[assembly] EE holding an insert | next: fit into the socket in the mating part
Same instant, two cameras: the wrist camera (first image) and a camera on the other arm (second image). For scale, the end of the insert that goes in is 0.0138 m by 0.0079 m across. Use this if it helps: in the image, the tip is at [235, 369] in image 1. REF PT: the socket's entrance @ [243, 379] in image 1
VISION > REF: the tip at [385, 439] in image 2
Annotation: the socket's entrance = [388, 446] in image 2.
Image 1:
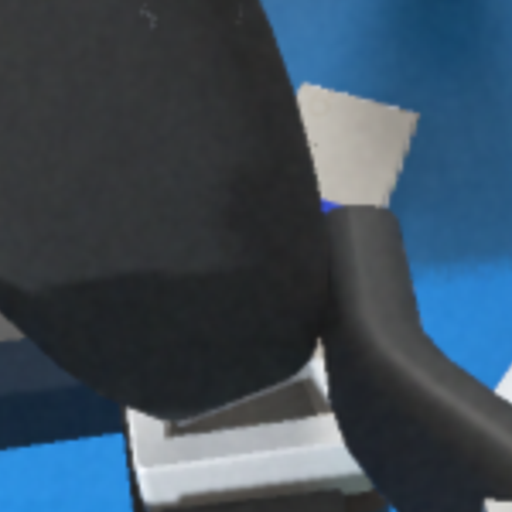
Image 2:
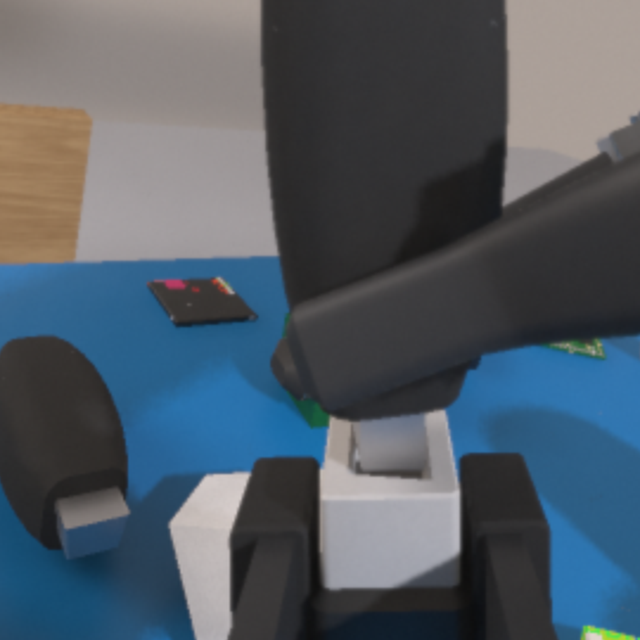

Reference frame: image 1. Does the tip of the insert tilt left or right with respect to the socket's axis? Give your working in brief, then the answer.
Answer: Tip at [235, 369]
50 mm back along its center line: [63, 49]
If it were straight, that would be at [194, 18]
The difference has a component of 134.2 px left
At about 14.27 px/mm, that's 134.2 / 14.27 = 9.4 mm
Its back end leans asin(9.4 / 50) = 11° that way, so its tip points right
Answer: right

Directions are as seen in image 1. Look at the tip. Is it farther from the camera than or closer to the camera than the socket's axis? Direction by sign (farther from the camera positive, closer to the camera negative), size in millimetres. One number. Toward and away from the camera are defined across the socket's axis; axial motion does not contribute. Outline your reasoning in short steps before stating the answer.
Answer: Image 1: tip at [235, 369], socket at [243, 379]
Image 2: tip at [385, 439], socket at [388, 446]
Let g be the gap along the axis, d the offset away from image 1's camera, and s the offset to the right in image 1
s ≈ -0.7 mm
In image 1 it looks 1.0 mm out along the axis: 0.49 g + 0.87 d = 1.0
In image 2 it looks 0.8 mm out along the axis: 0.89 g + 0.02 d + 0.46 s = 0.8
Solving: g = 1.3 mm, d = 0.4 mm
Answer: 0.4

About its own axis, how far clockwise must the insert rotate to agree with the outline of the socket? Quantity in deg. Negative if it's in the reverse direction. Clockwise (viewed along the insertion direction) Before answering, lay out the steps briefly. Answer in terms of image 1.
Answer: Across its tip, its midline runs from [173, 393] to [297, 344]
Matched to the socket, that would run from [171, 385] to [300, 353]
So it's rolled about 9° counterclockwise
Answer: 9
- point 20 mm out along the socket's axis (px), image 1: [231, 267]
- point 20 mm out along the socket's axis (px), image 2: [386, 298]
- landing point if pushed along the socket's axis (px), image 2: [385, 448]
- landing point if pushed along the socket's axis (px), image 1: [235, 375]
